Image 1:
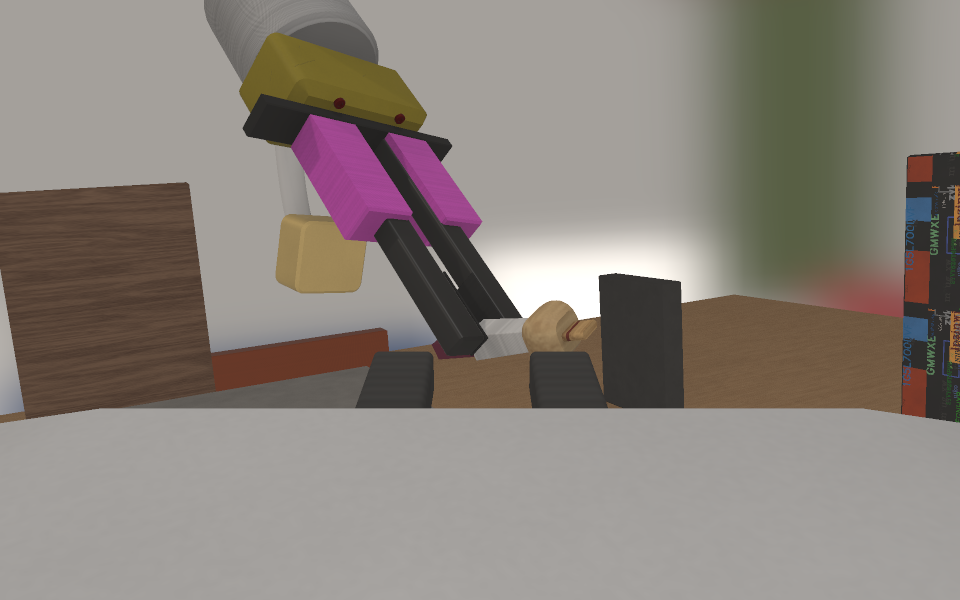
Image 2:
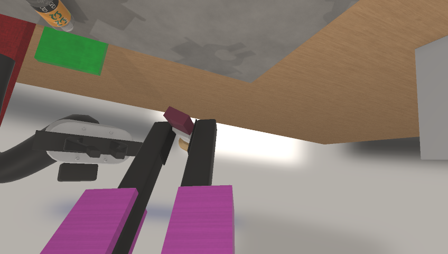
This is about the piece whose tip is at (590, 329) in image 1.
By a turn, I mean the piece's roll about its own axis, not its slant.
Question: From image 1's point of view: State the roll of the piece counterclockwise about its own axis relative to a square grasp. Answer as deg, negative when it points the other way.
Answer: 29
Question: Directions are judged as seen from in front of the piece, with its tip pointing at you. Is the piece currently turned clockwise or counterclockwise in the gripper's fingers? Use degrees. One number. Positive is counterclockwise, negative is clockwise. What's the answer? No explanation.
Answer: 29
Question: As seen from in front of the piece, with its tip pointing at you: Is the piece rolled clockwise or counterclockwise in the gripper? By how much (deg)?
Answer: counterclockwise, 29°
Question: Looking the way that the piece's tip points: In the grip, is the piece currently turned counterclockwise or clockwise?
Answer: clockwise
